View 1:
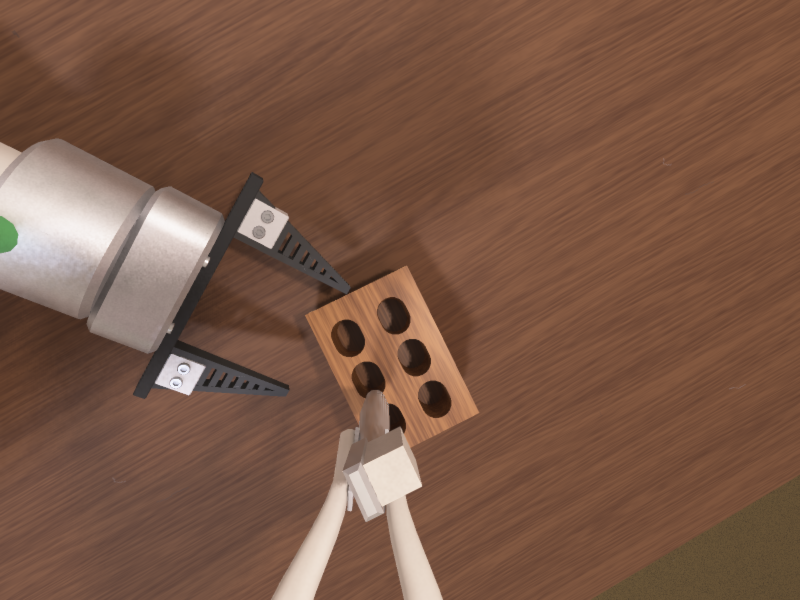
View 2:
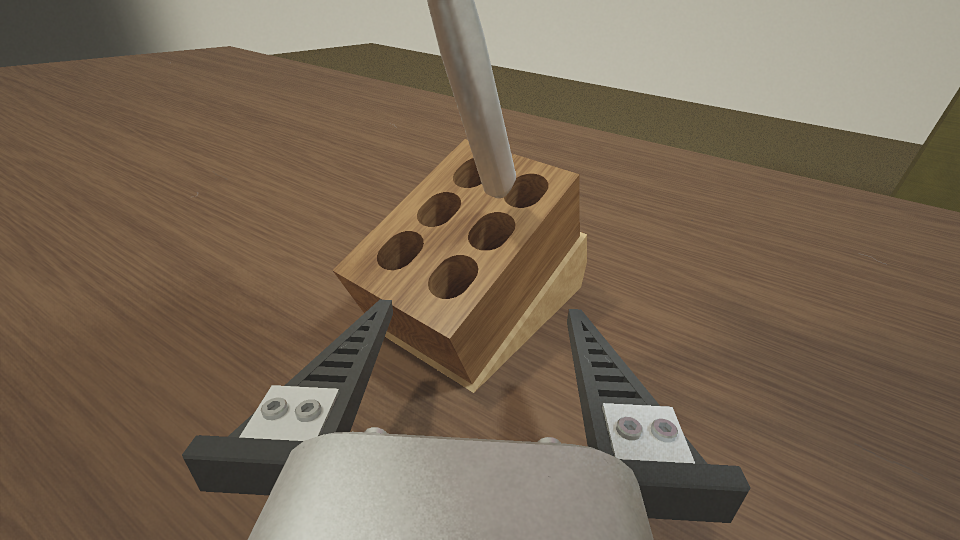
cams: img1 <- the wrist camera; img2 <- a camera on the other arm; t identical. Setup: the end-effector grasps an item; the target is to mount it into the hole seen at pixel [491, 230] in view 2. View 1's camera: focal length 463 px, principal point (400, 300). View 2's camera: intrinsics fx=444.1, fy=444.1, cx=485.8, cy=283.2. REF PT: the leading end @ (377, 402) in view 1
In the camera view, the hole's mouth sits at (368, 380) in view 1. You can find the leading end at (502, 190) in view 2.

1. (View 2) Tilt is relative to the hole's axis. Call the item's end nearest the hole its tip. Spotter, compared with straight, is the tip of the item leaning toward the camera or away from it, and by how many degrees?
Away from the camera, 2.0°
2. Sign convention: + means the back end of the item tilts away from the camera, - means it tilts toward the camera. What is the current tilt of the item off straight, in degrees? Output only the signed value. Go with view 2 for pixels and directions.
-2.0
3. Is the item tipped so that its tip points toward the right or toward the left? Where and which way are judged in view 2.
Its tip points toward the right.
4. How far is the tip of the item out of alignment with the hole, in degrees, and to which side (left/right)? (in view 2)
3.3 degrees, right
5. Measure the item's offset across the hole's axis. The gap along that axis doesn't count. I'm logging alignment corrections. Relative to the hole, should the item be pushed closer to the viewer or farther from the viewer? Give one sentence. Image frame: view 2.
It should be pushed closer to the viewer.
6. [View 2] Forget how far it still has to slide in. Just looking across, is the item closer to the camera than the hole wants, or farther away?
farther away
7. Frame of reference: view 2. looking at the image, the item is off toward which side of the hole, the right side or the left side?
the right side
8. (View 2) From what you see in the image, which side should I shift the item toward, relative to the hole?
The left
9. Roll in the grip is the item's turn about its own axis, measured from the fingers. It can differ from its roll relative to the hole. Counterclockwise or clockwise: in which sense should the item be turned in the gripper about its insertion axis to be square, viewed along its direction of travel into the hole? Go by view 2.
Clockwise
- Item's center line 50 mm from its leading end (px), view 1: (374, 419)
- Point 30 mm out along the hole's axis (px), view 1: (366, 390)
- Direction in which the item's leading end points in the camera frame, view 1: [-0.03, 0.09, 1.00]
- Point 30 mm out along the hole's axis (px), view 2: (476, 167)
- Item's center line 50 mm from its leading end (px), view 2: (466, 60)
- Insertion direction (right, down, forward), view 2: [0.17, 0.58, 0.80]
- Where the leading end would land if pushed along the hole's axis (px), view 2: (506, 212)
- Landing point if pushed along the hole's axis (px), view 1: (377, 398)
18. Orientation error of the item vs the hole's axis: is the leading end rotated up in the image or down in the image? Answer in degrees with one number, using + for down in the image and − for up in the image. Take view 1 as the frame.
3.8
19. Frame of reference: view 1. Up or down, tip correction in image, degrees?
Up 3.8°
